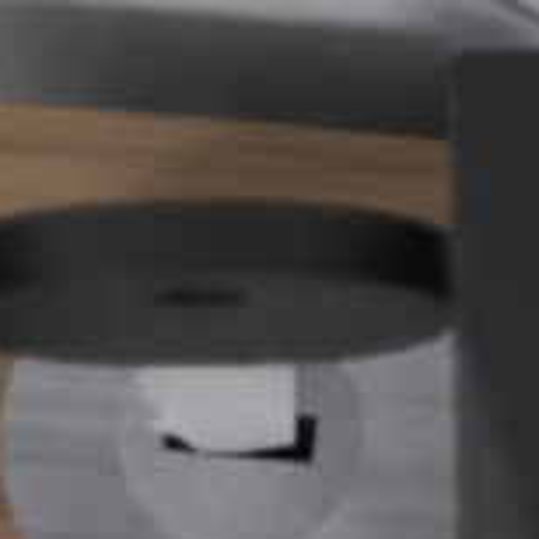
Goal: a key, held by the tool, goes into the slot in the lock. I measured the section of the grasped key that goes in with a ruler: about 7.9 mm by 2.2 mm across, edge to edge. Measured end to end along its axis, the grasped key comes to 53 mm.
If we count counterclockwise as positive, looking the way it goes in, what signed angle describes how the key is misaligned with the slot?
7.2°
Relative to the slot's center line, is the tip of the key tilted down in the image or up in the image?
up
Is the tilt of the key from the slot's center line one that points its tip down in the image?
no
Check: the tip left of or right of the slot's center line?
left
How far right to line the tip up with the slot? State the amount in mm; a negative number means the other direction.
0.9
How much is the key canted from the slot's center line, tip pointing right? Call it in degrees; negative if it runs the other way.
-3.2
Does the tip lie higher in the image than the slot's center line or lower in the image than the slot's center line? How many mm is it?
0.0 mm
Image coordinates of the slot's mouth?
[240, 433]
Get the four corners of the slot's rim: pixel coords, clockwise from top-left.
[168, 401], [318, 416], [312, 465], [162, 450]
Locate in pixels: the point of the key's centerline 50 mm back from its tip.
[198, 250]
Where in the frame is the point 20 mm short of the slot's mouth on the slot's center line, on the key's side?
[212, 352]
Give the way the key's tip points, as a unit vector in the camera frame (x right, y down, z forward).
[-0.04, 0.21, 0.98]
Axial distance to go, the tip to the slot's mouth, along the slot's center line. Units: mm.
Unclear when looking along the axis: about 0 to 12 mm. A look from the side would help.
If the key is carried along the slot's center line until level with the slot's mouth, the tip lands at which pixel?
[223, 432]
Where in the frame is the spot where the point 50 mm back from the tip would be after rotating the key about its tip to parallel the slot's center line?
[132, 185]
